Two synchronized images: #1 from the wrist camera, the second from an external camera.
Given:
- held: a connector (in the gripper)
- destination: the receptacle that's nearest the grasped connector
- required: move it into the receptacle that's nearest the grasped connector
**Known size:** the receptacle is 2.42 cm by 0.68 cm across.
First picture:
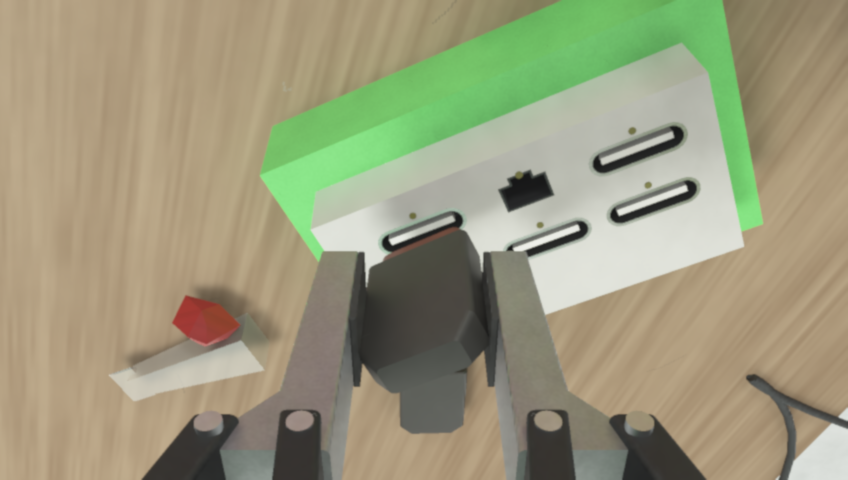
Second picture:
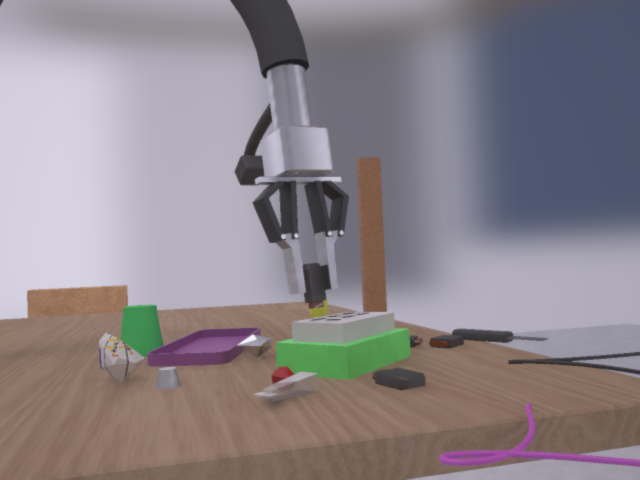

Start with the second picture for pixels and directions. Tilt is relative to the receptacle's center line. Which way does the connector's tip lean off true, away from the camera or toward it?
Toward
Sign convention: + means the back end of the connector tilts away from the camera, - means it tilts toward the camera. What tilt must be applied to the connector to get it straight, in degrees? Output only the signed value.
-3
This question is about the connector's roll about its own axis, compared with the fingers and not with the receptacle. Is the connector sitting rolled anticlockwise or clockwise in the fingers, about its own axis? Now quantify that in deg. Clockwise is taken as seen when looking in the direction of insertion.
anticlockwise, 26°
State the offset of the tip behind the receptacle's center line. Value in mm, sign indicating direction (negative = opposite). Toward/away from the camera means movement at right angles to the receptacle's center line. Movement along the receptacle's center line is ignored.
2.2
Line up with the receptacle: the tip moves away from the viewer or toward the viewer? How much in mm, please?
toward, 2.2 mm
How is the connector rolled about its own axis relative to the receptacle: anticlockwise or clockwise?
anticlockwise
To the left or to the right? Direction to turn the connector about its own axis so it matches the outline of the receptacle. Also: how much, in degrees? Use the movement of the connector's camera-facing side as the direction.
left, 2°
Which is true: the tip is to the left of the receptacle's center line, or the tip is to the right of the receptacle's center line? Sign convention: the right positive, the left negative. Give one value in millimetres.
-1.4
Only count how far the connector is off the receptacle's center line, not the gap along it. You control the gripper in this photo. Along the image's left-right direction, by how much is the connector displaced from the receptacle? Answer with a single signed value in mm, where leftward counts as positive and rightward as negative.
+1.4 mm
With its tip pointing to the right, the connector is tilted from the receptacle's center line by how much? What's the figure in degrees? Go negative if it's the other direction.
5
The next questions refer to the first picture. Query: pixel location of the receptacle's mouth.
(422, 232)
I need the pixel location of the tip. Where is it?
(424, 250)
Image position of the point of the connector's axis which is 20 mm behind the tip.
(424, 295)
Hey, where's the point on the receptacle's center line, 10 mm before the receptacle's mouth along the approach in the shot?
(423, 254)
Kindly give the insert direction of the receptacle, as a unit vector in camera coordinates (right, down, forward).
[-0.05, -0.60, 0.80]
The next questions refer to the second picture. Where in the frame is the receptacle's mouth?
(318, 319)
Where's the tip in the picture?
(316, 307)
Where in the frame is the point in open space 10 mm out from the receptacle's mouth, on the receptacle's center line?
(318, 309)
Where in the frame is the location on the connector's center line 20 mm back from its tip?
(314, 288)
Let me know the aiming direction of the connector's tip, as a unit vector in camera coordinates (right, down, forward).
[0.13, 0.99, -0.08]
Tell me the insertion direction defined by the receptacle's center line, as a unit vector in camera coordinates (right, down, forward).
[0.04, 1.00, -0.03]
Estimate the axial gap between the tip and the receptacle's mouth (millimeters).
11.8 mm
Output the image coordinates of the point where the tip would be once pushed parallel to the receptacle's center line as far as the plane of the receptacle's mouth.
(317, 319)
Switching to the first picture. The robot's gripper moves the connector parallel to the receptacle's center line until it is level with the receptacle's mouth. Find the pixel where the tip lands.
(422, 224)
